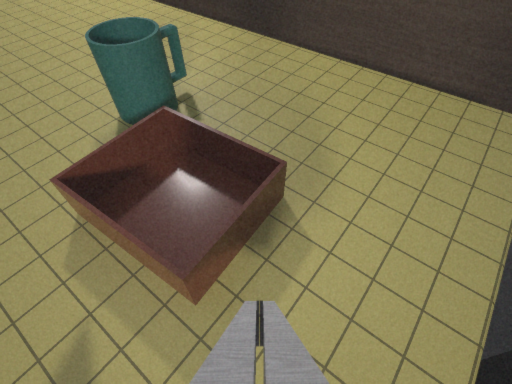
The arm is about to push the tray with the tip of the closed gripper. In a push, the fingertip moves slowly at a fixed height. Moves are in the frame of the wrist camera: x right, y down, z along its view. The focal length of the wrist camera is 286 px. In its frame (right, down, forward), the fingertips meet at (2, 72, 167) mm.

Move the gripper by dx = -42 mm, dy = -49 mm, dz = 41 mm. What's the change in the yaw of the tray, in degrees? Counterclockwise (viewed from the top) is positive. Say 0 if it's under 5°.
0

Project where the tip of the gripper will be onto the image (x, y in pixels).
(201, 223)
